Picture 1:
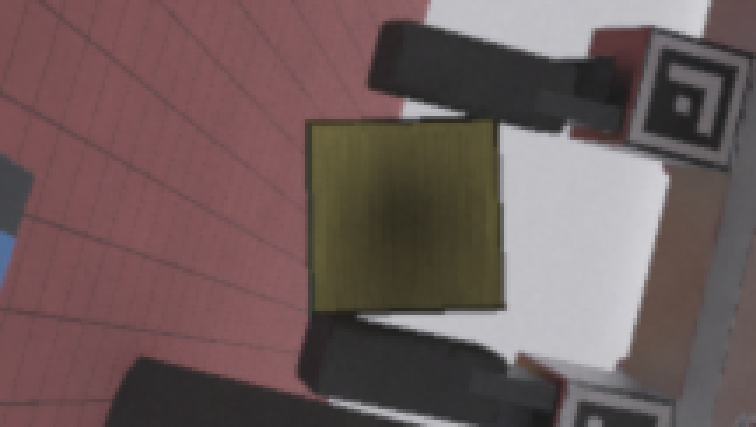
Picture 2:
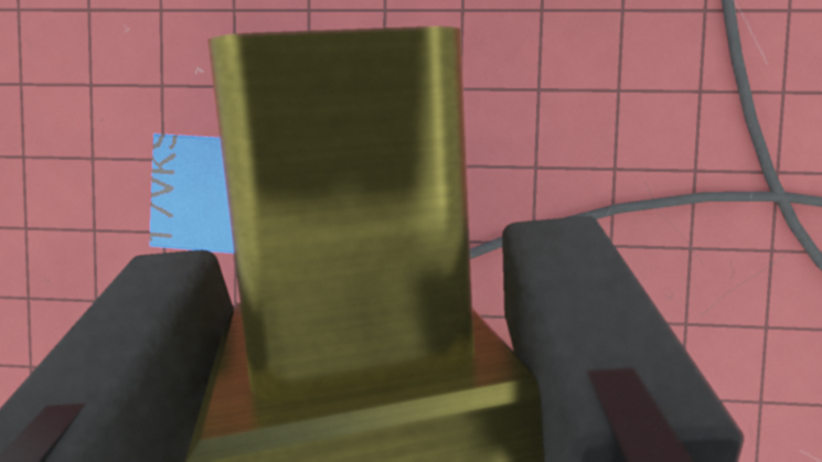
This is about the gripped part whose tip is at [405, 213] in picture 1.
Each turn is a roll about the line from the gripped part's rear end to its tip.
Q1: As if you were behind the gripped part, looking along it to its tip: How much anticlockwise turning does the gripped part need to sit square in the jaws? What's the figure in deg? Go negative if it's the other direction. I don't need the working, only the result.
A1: 15
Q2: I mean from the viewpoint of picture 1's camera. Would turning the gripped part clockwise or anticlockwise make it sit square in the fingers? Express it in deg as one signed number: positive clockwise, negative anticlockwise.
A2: 15
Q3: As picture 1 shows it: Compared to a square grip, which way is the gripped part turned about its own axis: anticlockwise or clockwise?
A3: anticlockwise
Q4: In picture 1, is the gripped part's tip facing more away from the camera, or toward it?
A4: toward
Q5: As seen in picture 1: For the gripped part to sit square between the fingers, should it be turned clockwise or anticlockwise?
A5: clockwise
